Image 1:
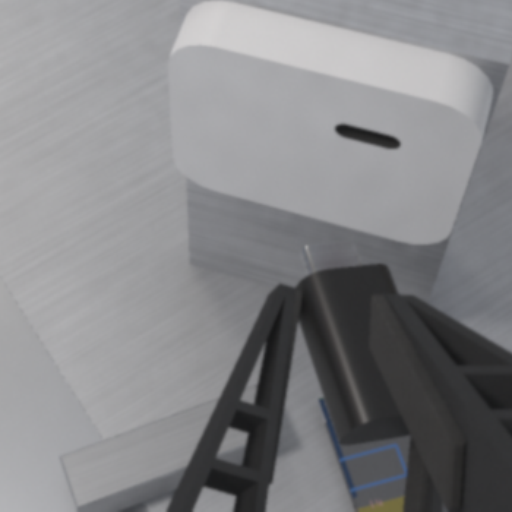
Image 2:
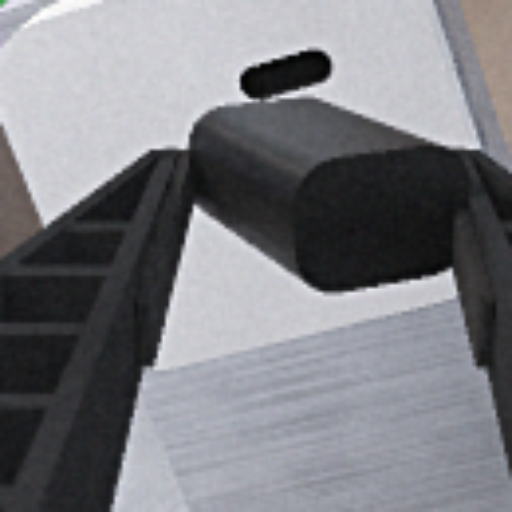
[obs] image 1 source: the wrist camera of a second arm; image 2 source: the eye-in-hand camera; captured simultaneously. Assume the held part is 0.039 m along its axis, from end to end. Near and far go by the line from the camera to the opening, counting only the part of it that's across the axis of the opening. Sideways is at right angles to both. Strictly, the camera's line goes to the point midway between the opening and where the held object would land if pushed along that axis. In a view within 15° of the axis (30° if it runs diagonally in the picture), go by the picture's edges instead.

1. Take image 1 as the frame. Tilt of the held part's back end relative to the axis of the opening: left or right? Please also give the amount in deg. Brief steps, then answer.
Tip at (326, 246)
30 mm back along its center line: (375, 383)
If it were straight, that would be at (287, 379)
The difference has a component of 86.2 px right
At about 5.29 px/mm, that's 86.2 / 5.29 = 16.3 mm
Its back end leans asin(16.3 / 30) = 33° that way, so its tip points left
So: Right, 33°
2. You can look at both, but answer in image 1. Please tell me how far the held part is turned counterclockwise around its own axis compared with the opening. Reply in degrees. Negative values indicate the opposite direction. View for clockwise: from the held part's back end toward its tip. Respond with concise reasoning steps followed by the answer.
Across its tip, its midline runs from (301, 249) to (351, 244)
Matched to the opening, that would run from (299, 253) to (353, 240)
So it's rolled about 19° clockwise
So: -19
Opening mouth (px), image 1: (367, 136)
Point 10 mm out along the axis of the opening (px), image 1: (356, 174)
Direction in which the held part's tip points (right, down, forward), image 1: [-0.24, -0.83, 0.50]
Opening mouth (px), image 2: (285, 74)
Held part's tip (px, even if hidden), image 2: (241, 143)
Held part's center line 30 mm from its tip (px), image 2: (344, 197)
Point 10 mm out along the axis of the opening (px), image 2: (275, 96)
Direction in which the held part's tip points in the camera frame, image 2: [-0.42, -0.09, 0.90]
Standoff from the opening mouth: 28.9 mm
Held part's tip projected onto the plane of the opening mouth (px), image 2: (275, 73)
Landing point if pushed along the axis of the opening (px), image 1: (361, 133)
